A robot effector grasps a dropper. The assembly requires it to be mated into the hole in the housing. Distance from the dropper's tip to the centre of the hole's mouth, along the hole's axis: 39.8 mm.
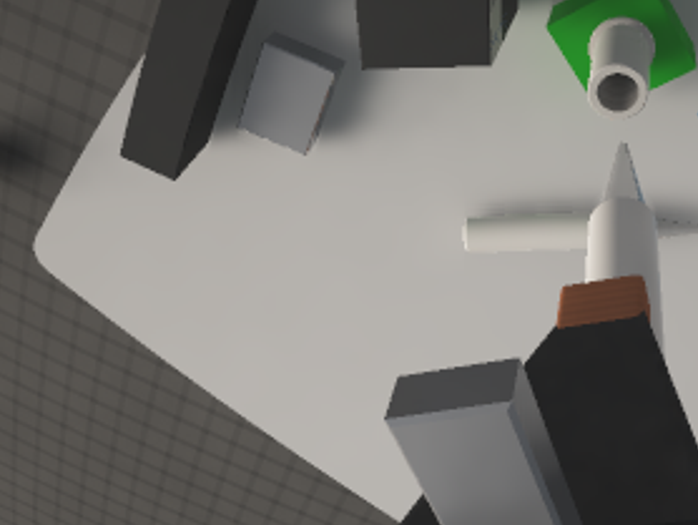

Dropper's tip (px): (623,146)
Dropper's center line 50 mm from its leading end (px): (622,255)
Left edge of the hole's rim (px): (596,91)
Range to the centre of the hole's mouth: 25.8 cm
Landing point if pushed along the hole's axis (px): (626,88)
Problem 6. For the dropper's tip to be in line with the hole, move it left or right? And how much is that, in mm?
Left, 2.5 mm
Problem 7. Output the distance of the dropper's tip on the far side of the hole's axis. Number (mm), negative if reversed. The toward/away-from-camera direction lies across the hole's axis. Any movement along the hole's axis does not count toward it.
-1.7
